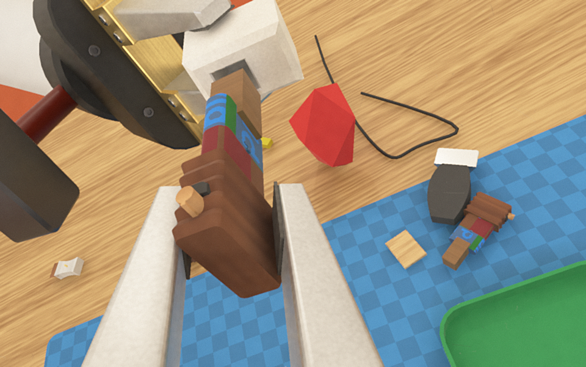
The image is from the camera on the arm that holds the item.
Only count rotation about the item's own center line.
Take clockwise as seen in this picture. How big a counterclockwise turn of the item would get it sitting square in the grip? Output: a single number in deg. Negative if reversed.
-29.9
